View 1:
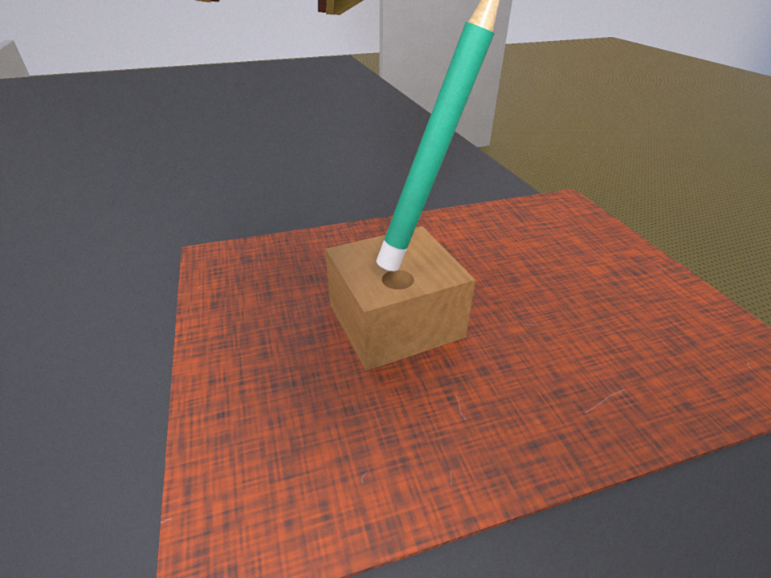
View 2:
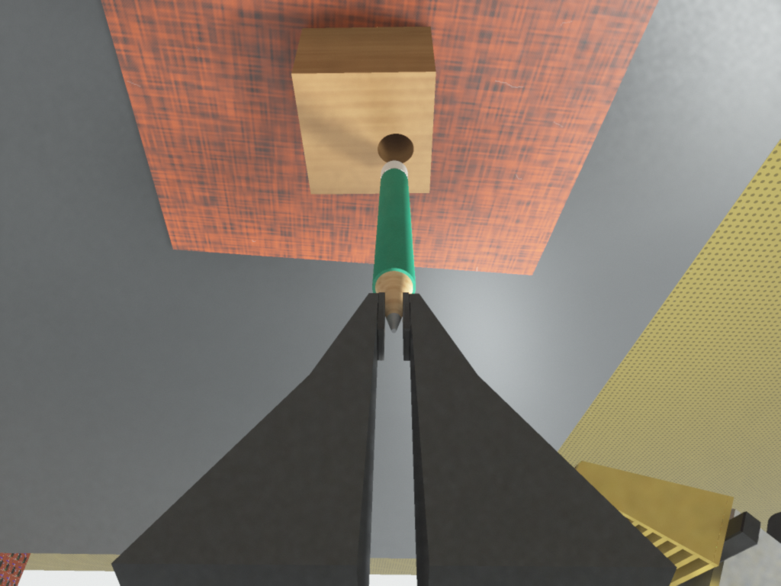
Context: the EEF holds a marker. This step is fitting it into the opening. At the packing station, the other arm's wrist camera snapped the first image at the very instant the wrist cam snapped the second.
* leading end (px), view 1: (387, 265)
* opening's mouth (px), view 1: (397, 279)
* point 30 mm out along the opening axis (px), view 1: (399, 233)
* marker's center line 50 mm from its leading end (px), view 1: (421, 179)
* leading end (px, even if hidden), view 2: (394, 173)
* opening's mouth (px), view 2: (395, 149)
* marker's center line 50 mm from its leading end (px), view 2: (394, 208)
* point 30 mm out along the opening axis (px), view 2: (396, 187)
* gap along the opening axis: 11 mm
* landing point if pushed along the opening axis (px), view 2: (394, 160)
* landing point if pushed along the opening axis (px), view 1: (386, 281)

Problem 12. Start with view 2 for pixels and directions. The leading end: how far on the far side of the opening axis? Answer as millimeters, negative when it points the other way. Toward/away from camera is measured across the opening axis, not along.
6

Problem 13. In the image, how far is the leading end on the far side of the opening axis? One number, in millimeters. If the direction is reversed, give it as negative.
6

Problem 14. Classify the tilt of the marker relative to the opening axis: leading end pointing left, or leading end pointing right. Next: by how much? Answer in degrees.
0 deg

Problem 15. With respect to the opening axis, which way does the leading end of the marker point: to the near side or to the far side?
far side

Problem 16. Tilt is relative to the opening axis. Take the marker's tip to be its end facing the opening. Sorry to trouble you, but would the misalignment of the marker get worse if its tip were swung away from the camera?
Yes
